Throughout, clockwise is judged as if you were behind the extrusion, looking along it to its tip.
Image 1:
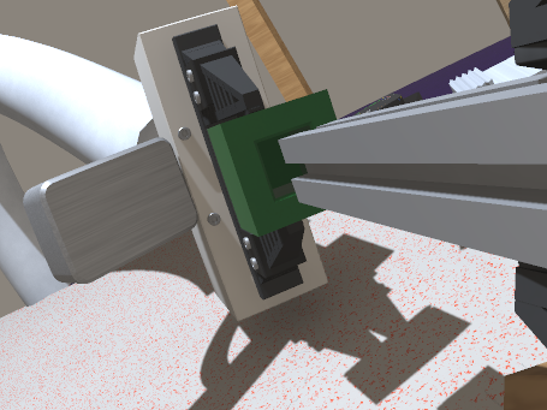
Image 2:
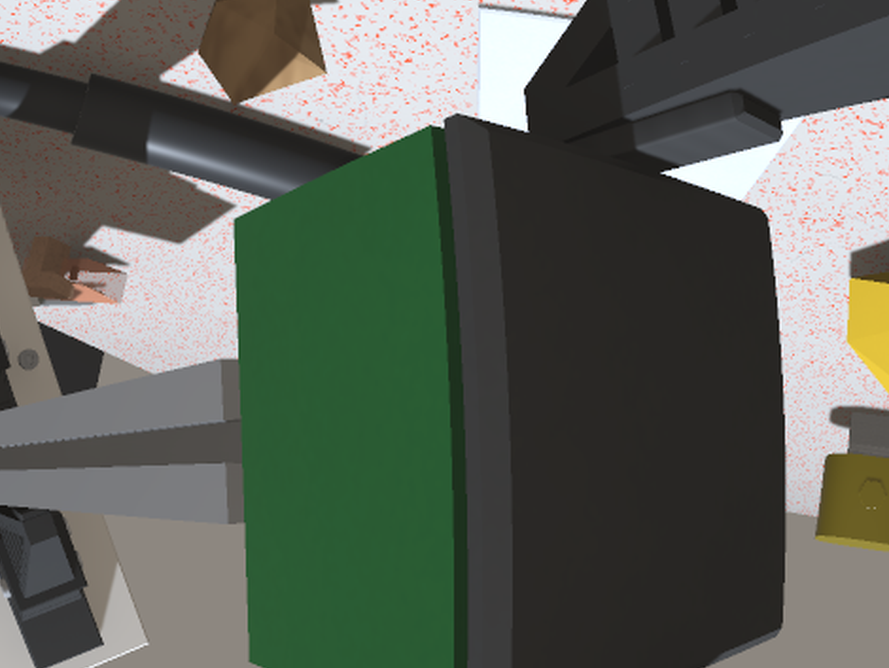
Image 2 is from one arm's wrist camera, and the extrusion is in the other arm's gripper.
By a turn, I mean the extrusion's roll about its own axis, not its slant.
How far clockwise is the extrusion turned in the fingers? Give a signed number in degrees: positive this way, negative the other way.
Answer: -18
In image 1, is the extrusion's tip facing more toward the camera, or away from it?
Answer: away
